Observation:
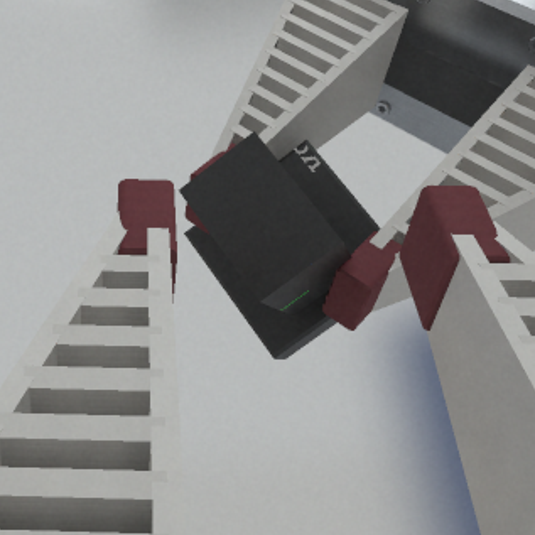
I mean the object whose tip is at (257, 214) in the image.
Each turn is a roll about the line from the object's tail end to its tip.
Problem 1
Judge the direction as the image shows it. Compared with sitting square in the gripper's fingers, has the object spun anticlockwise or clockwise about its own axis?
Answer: Clockwise
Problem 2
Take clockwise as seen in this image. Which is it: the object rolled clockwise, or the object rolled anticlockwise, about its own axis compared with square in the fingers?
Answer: Clockwise
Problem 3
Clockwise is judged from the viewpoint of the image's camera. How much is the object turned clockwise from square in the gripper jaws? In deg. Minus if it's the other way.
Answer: 19
